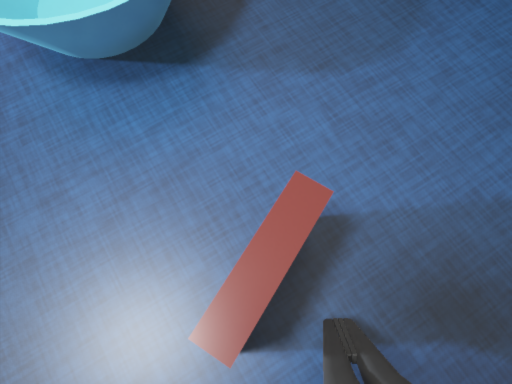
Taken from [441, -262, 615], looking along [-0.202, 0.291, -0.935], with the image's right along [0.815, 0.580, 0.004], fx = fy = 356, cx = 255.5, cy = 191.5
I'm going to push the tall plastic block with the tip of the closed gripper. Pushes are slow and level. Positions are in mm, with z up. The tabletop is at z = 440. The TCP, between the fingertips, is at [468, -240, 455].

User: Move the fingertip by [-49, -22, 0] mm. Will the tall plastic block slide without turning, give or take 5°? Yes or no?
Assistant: No

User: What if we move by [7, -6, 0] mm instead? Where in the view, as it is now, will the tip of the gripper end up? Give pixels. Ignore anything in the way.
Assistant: [344, 345]
